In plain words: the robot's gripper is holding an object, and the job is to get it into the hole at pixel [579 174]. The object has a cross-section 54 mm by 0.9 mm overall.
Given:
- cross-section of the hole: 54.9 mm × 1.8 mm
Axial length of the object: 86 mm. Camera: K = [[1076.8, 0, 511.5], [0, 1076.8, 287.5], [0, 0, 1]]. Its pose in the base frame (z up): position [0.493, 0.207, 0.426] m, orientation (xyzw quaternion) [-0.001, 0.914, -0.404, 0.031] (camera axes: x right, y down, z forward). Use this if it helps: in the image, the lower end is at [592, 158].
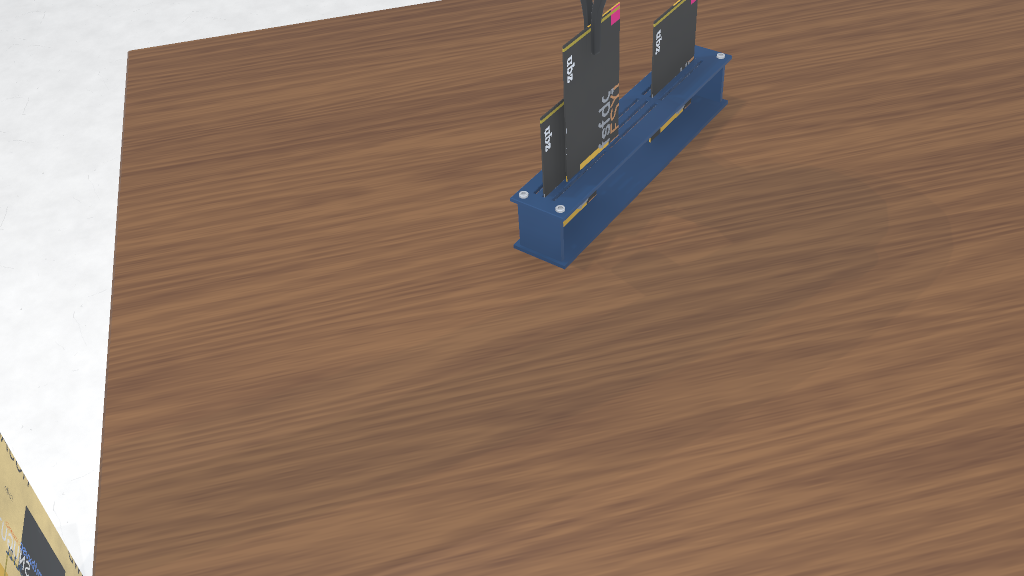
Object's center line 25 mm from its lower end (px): [592, 121]
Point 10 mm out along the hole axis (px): [579, 160]
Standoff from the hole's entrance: 2 mm
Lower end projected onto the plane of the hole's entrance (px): [592, 161]
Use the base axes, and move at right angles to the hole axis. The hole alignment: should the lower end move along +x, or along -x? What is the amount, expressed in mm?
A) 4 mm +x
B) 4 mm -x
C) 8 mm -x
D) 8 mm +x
D
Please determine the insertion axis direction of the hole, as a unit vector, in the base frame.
[0.00, 0.00, -1.00]
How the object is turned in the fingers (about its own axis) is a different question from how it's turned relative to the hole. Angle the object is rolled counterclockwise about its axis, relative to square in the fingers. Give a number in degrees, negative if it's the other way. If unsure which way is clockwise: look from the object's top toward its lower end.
13.0
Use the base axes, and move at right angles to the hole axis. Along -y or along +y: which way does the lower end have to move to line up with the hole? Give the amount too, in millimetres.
13 mm +y
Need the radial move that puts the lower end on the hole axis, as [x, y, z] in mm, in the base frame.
[7.9, 13.0, 0.0]
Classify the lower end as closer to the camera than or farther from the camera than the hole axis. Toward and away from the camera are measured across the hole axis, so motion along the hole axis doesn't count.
Farther
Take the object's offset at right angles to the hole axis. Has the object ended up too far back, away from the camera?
Yes
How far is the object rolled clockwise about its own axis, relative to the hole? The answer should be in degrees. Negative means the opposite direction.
0.6
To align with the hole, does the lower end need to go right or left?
Left
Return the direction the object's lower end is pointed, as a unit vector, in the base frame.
[0.00, 0.00, -1.00]
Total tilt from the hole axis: 0.0 degrees
